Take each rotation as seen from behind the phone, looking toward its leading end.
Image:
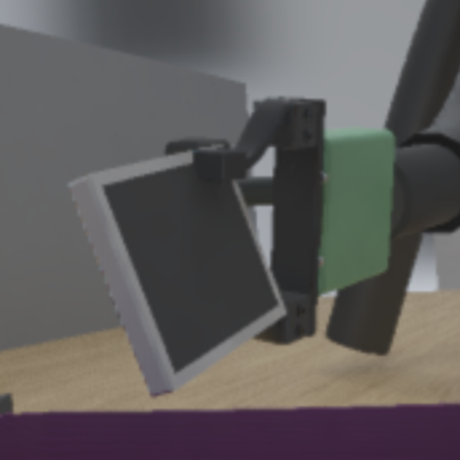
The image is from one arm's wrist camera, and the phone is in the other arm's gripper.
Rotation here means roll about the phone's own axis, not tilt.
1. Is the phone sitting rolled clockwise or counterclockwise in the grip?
Clockwise
